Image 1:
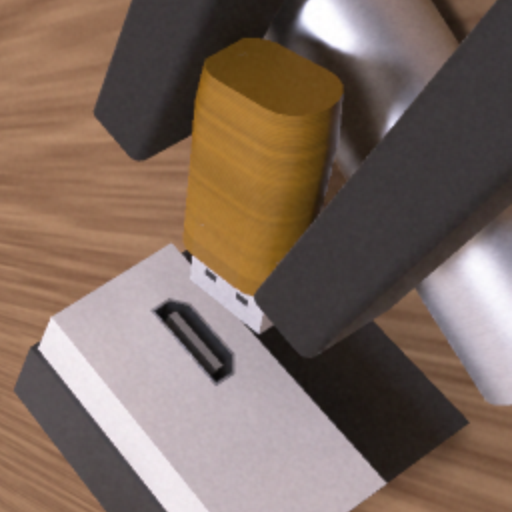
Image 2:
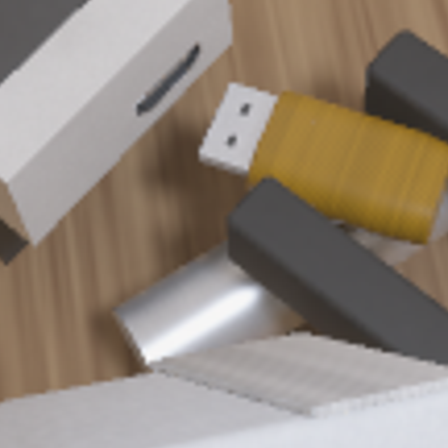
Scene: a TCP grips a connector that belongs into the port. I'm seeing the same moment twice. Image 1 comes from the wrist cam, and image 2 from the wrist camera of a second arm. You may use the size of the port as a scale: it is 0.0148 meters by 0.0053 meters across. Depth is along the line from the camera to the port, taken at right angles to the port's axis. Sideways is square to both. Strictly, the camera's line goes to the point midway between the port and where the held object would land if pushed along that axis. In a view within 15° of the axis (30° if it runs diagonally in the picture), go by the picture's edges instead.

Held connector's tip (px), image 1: (235, 299)
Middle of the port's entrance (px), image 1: (197, 338)
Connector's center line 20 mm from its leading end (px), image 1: (251, 197)
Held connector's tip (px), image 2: (215, 123)
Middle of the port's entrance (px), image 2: (169, 81)
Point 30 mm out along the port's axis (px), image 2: (310, 188)
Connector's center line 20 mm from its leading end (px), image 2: (330, 160)
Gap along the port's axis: 9.8 mm
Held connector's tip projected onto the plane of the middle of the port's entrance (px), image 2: (170, 90)
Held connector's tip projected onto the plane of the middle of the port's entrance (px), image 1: (212, 328)
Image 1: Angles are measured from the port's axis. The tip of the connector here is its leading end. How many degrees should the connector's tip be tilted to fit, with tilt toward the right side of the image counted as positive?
-18.8°
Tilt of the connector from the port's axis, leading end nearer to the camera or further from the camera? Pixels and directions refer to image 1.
Nearer
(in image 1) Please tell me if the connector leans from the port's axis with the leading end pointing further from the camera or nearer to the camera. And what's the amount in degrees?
4.5° nearer
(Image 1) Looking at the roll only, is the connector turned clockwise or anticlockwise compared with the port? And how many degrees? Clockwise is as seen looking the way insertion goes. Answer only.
1.7° clockwise
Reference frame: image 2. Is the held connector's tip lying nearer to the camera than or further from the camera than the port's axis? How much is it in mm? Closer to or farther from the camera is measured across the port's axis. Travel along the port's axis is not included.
3.0 mm further
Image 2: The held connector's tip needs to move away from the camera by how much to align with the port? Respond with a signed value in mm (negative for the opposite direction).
-3.0
